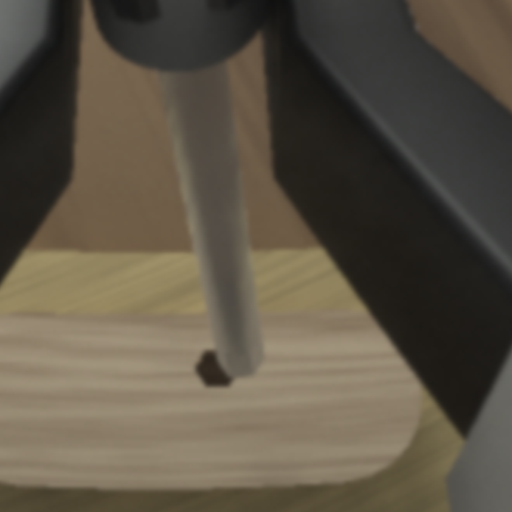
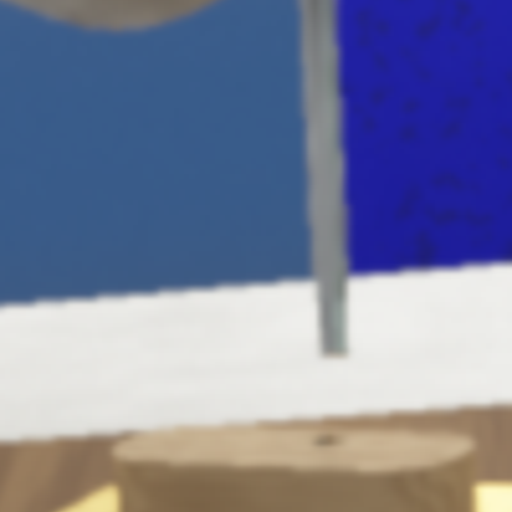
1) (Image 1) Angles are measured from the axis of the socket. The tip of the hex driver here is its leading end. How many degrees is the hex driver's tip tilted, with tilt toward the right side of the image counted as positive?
6°

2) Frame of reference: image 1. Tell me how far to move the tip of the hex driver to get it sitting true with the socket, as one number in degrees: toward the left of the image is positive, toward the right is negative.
6°

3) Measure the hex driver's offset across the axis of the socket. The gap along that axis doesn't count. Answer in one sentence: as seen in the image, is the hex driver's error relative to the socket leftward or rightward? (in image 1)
Its error is rightward.

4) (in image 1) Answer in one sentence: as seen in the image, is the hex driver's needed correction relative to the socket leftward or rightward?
Its needed correction is leftward.

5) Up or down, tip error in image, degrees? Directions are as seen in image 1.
Down 16°
